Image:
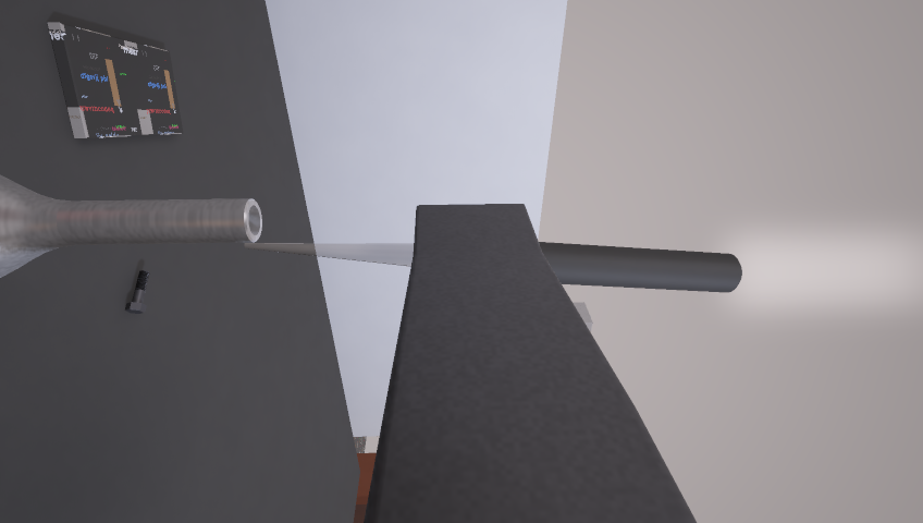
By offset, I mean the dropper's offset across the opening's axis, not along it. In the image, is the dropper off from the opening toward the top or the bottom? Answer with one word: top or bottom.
bottom
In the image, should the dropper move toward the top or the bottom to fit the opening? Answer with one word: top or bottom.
top
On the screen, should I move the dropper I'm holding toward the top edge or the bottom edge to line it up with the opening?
top
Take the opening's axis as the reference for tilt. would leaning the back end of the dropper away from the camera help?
no
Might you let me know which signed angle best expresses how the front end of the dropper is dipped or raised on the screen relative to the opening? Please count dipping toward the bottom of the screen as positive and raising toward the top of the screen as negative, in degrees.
-5°
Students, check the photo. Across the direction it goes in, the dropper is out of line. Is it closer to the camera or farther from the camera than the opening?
Closer
